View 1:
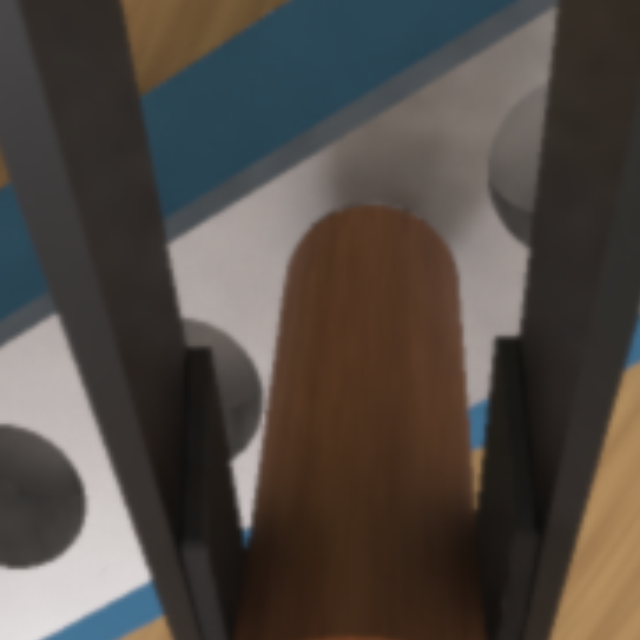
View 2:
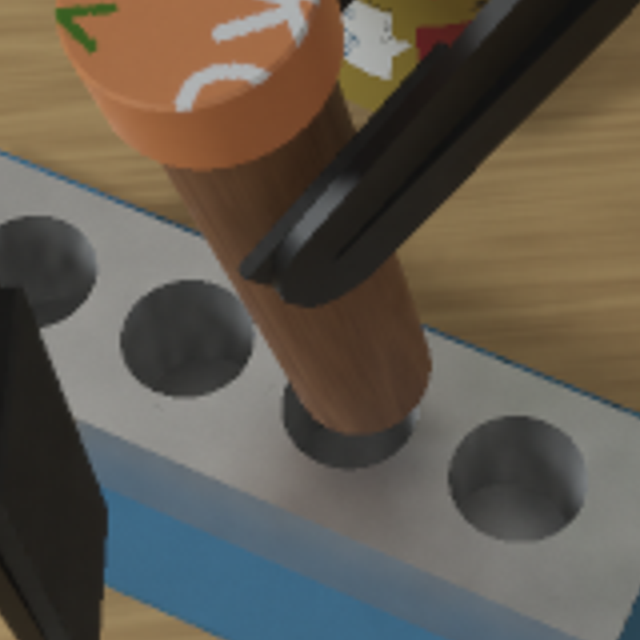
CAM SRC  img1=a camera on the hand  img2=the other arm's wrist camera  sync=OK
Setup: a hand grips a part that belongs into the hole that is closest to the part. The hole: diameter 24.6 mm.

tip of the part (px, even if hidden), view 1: [372, 284]
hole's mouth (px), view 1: [370, 288]
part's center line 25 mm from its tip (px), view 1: [369, 373]
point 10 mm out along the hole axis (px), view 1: [369, 307]
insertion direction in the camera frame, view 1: [0.03, -0.49, 0.87]
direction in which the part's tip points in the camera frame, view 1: [0.02, -0.64, 0.77]
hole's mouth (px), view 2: [349, 406]
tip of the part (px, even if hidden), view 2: [364, 373]
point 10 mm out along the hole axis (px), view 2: [348, 379]
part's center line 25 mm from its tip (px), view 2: [336, 312]
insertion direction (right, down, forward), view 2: [0.00, 0.35, 0.94]
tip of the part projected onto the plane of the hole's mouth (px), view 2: [365, 399]
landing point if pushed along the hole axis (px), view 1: [373, 266]

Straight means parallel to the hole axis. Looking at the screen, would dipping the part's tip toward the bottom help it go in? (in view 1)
Yes

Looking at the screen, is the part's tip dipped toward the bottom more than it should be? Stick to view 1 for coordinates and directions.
No

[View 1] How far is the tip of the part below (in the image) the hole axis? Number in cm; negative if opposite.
-0.32

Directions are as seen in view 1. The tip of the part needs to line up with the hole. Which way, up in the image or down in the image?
down

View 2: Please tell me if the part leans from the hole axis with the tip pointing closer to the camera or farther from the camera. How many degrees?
6 degrees farther

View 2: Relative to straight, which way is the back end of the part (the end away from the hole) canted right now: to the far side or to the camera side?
Camera side
